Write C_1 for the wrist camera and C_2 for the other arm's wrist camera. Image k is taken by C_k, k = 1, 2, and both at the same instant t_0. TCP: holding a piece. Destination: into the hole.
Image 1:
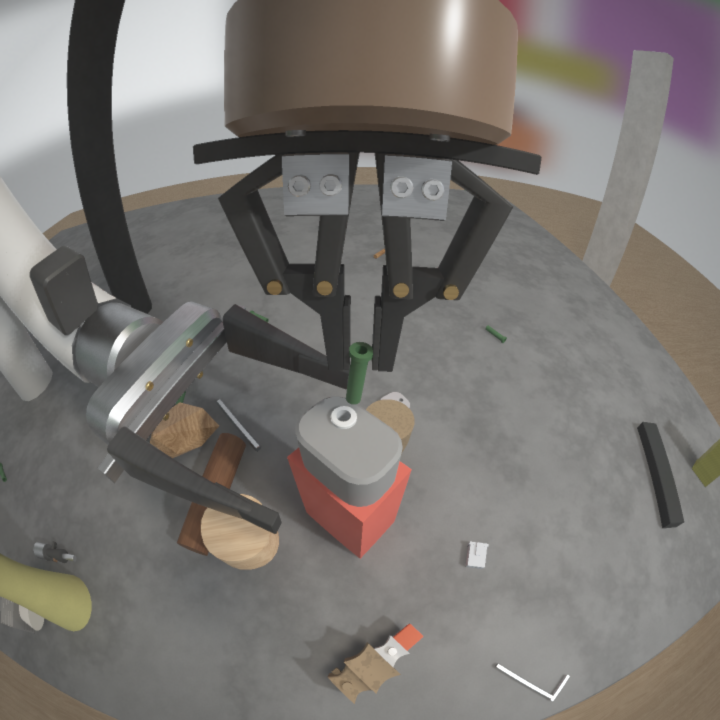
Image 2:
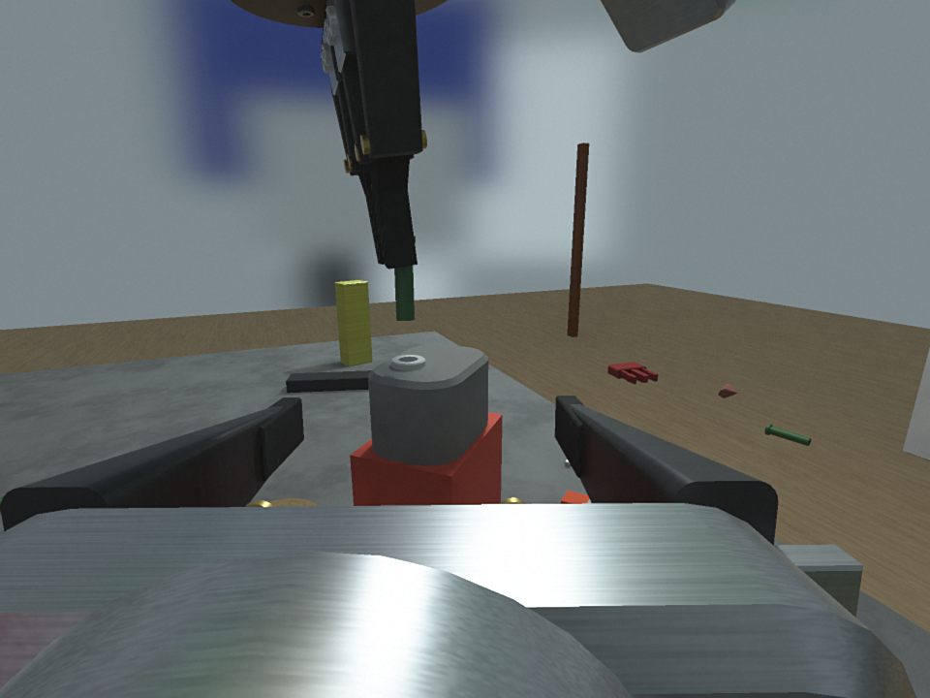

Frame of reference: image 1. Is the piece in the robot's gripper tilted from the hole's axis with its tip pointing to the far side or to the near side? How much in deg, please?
far side, 2 deg

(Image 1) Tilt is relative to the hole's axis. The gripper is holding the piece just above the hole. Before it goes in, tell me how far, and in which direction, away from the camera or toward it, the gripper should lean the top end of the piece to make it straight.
2 degrees, away from the camera

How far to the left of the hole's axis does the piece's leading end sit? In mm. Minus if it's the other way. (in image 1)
-4.1

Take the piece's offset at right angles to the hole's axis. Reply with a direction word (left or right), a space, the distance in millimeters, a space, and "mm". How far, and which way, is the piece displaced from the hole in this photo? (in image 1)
right 4.1 mm

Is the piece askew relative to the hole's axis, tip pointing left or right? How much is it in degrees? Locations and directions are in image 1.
left, 6 deg
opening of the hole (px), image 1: (343,415)
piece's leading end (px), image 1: (353,398)
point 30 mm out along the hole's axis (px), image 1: (342,366)
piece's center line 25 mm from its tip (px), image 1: (360,353)
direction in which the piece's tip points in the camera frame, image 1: [-0.13, 0.70, 0.70]
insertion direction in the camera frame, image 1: [-0.03, 0.72, 0.69]
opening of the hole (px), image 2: (408,359)
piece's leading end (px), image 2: (405,319)
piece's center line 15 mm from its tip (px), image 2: (403,273)
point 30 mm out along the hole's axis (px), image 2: (405,266)
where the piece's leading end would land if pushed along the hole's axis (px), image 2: (406,355)
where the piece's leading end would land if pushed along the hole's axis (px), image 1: (353,416)
